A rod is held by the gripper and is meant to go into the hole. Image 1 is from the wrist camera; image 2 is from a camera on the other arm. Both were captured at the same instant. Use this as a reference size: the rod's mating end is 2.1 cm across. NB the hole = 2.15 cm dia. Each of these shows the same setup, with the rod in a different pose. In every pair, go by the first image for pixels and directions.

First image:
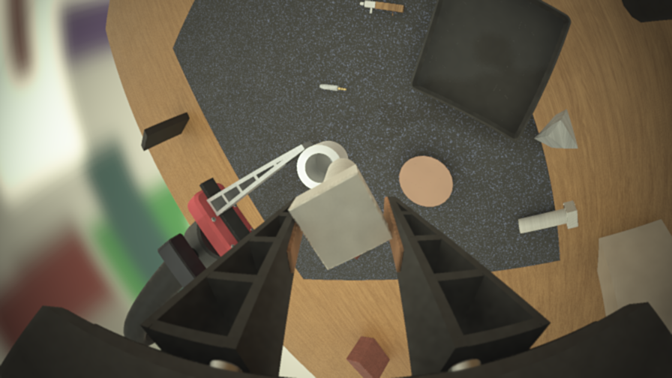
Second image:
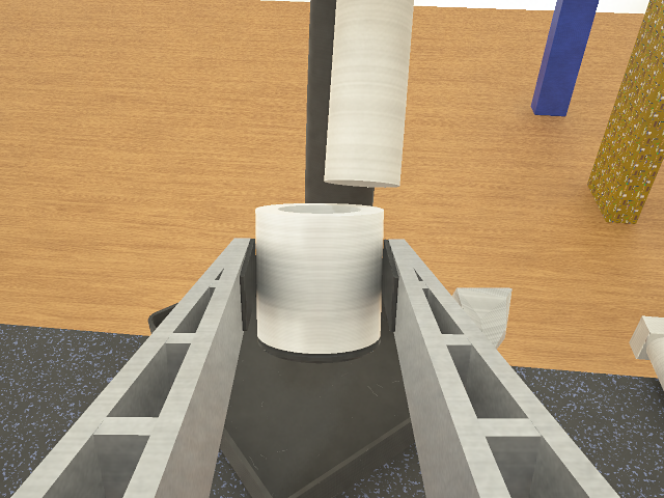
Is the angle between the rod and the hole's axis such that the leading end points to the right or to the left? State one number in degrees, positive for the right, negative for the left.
-8
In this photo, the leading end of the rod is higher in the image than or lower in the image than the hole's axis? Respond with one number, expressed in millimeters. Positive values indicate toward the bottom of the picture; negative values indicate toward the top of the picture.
2.1
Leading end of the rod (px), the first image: (342, 173)
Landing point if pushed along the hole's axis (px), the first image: (344, 172)

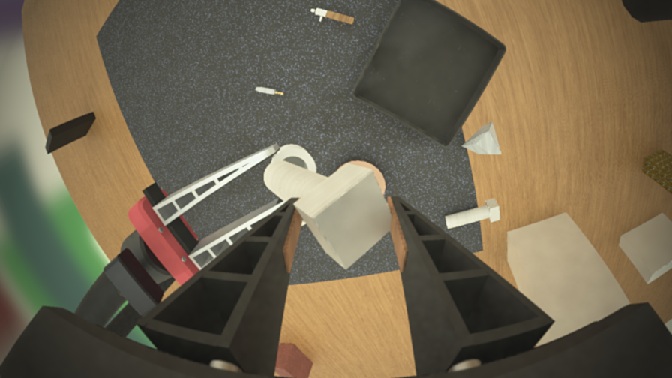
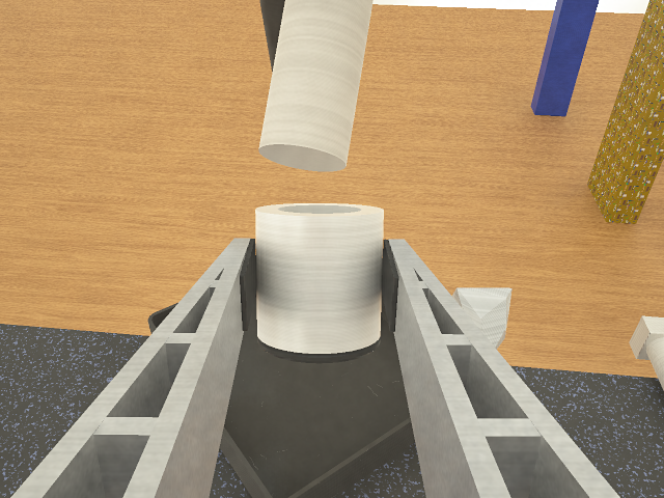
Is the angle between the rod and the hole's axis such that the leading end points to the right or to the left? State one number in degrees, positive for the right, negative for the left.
-18
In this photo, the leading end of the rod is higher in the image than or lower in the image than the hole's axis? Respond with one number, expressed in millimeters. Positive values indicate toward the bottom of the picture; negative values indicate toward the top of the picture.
0.5
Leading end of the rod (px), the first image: (279, 176)
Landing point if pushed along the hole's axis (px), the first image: (279, 172)

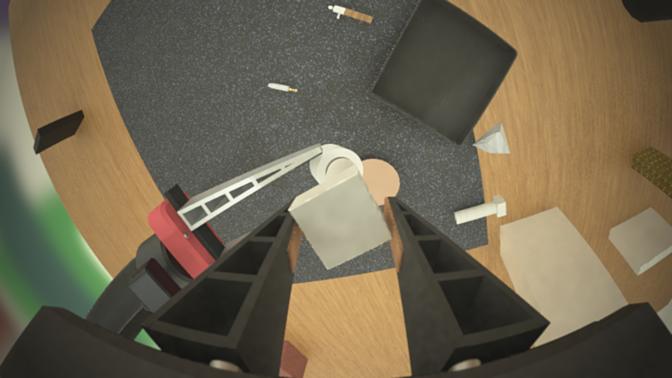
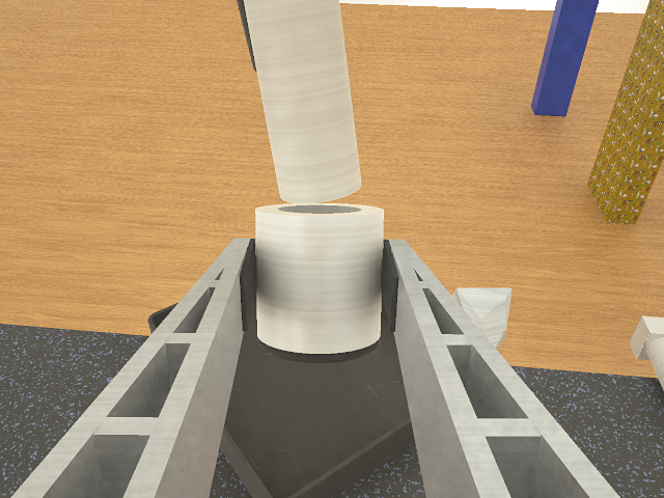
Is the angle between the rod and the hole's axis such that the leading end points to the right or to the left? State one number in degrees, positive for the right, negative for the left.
16
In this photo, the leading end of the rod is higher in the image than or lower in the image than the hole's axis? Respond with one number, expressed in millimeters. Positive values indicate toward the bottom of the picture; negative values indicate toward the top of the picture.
0.1
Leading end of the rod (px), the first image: (342, 173)
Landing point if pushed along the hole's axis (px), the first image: (340, 172)

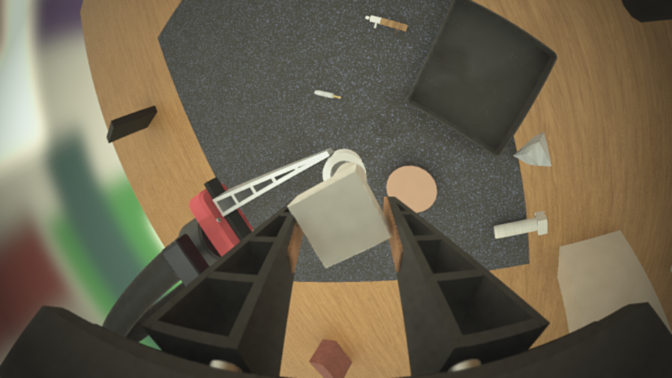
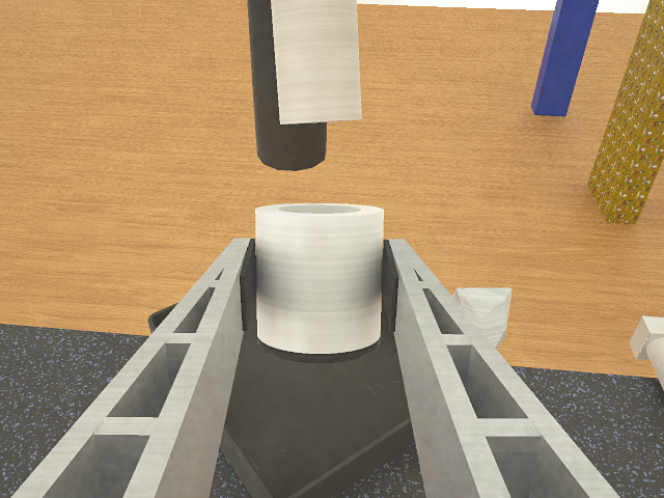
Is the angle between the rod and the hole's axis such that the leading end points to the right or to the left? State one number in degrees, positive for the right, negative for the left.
4
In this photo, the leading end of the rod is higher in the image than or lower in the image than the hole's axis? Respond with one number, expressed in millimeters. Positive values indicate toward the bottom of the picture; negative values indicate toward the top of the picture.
-2.2
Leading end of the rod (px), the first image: (350, 177)
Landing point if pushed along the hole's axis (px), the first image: (350, 171)

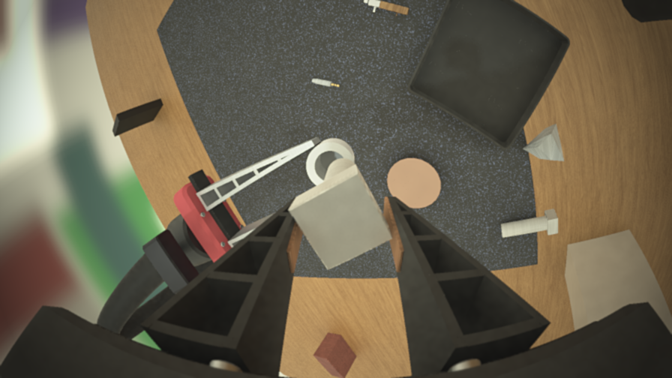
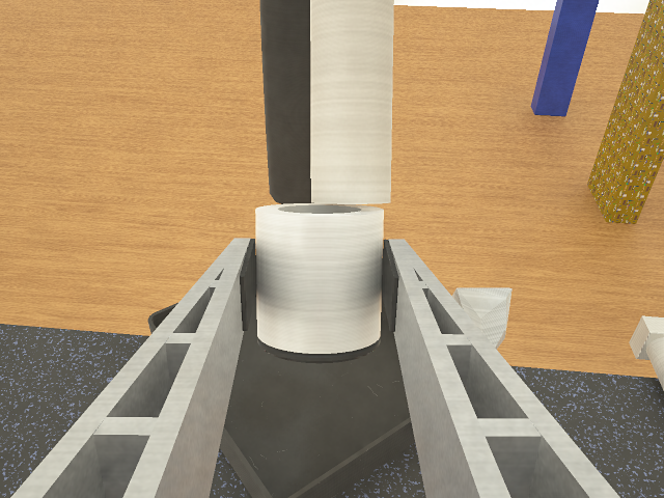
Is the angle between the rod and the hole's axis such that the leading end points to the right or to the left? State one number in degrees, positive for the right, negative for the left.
-2
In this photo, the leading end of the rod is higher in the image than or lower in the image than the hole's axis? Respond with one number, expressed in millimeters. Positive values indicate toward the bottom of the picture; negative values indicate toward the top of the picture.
4.6
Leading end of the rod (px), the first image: (342, 173)
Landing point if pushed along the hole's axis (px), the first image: (343, 173)
